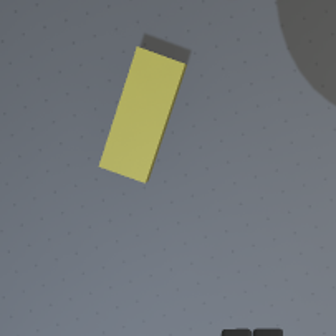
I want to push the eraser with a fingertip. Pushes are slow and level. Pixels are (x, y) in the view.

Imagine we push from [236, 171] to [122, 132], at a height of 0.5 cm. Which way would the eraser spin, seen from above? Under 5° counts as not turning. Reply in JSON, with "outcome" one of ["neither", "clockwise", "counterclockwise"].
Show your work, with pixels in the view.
In the view, it goes mostly left.
The center of mass is at [143, 115].
The push's line passes below the center of mass.
Pushing left, below the center of mass, turns it clockwise.
Answer: {"outcome": "clockwise"}
